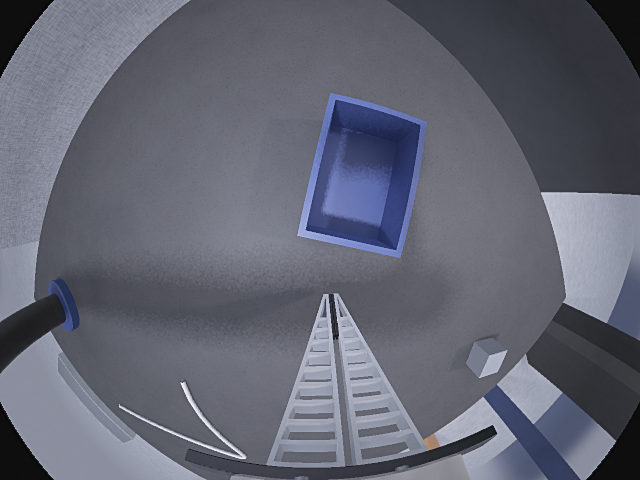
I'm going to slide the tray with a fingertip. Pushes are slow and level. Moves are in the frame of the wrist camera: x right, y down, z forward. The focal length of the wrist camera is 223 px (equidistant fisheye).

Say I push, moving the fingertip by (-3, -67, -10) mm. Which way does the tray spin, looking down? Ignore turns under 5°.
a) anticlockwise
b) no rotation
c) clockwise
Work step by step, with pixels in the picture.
The push goes from (330, 296) to (327, 205).
In the picture, it goes mostly up.
The center of mass is at (358, 178).
The push's line passes left of the center of mass.
Pushing up, left of the center of mass, turns it clockwise.
Answer: c

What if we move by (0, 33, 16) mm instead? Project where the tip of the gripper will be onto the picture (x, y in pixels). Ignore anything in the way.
(329, 328)

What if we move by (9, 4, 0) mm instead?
(342, 301)

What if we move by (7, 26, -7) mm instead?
(340, 331)

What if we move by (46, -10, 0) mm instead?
(389, 282)
